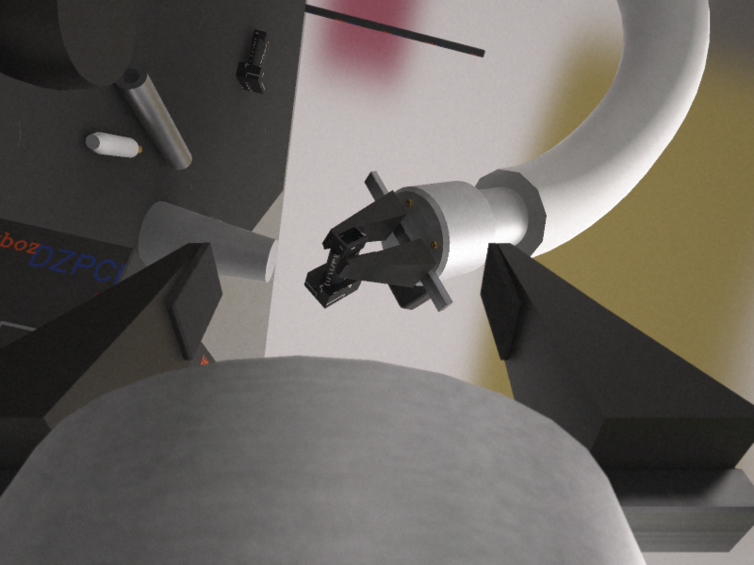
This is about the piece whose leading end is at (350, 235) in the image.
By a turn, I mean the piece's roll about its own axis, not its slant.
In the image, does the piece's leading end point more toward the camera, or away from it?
Toward
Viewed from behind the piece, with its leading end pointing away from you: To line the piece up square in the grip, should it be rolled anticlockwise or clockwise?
Anticlockwise
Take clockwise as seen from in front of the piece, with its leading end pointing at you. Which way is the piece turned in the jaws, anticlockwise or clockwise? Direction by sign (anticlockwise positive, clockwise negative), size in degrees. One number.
12
